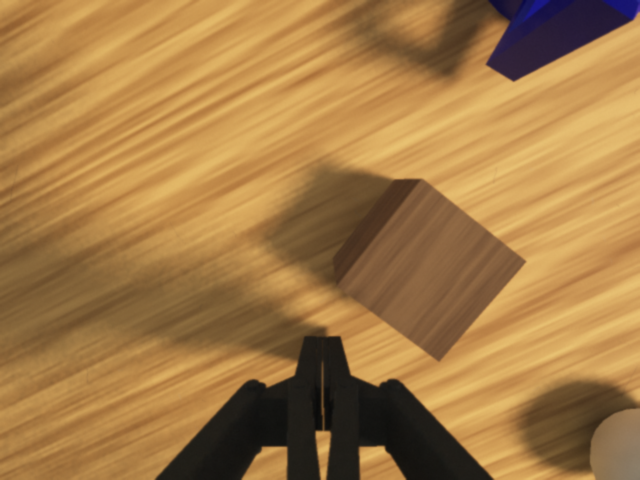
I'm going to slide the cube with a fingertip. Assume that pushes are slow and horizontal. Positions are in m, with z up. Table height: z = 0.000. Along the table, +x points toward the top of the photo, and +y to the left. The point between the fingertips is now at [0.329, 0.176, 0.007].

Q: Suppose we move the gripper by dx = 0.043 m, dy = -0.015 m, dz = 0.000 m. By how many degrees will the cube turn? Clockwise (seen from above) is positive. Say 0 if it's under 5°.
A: 15

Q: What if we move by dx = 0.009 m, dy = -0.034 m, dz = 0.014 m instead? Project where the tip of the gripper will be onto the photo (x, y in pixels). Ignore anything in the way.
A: [409, 350]
